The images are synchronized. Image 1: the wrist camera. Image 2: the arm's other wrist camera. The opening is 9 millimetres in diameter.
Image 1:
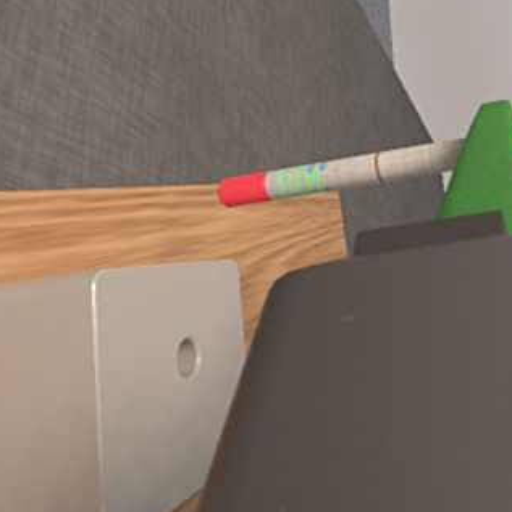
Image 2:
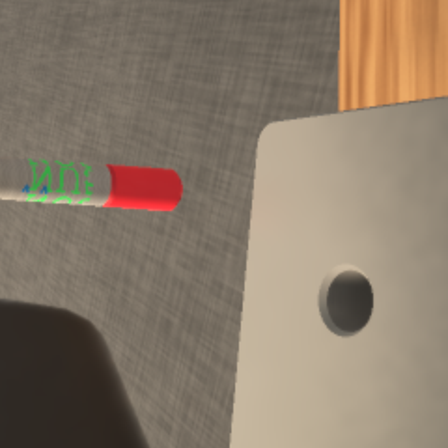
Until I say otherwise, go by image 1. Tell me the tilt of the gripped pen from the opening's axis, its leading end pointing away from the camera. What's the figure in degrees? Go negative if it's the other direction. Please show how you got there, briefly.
Leading end at [224, 194]
50 mm back along its center line: [397, 164]
If it were straight, that would be at [400, 166]
The difference has a component of 2.9 px toward the camera
At about 0.89 px/mm, that's 2.9 / 0.89 = 3.3 mm
Its tail end leans asin(3.3 / 50) = 4° that way, so its leading end points away from the camera
=> 4
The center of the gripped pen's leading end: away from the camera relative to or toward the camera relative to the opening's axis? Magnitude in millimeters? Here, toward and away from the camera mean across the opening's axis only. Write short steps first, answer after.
Image 1: leading end at [224, 194], opening at [189, 358]
Image 2: leading end at [173, 190], opening at [344, 300]
Let g be the gap along the axis, d the offset away from image 1's camera, and s the offset downward in image 1
s ≈ -40.3 mm
In image 1 it looks 9.0 mm out along the axis: 0.86 g + 0.5 d + 0.07 s = 9.0
In image 2 it looks -16.6 mm across the axis (down is positive): -1.0 d - 0.01 s = -16.6
Solving: g = 3.9 mm, d = 17.0 mm
=> away, 17.0 mm
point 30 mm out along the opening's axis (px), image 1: [309, 341]
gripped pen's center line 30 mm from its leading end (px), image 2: [21, 179]
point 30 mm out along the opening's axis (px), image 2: [145, 273]
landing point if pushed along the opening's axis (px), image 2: [191, 192]
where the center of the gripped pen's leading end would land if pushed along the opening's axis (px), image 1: [212, 196]
